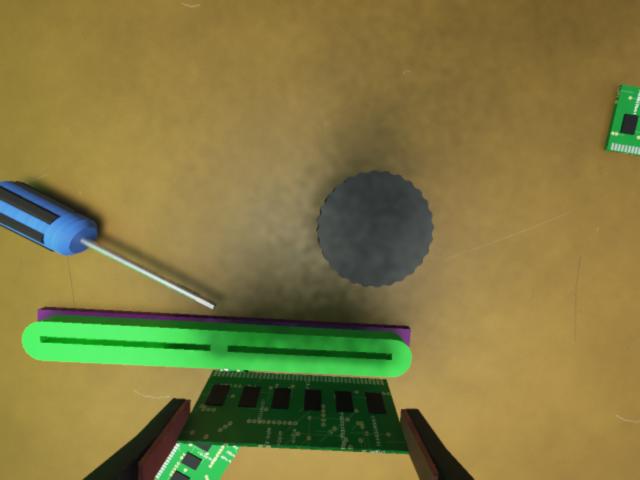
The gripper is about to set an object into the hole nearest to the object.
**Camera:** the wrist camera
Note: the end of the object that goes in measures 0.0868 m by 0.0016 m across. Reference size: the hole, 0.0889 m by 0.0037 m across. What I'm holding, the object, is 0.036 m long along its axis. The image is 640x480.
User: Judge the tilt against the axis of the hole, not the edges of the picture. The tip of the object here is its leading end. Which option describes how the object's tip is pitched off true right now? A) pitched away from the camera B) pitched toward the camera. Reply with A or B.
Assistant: B
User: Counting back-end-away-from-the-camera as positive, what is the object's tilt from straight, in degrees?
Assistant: 10.6 degrees
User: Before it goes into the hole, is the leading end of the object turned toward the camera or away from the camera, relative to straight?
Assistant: toward
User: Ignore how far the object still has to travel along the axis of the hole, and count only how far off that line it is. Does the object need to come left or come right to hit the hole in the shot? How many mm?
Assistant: Right, 4.5 mm
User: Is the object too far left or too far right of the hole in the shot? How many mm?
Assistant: Left, 4.5 mm
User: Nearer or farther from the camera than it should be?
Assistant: farther
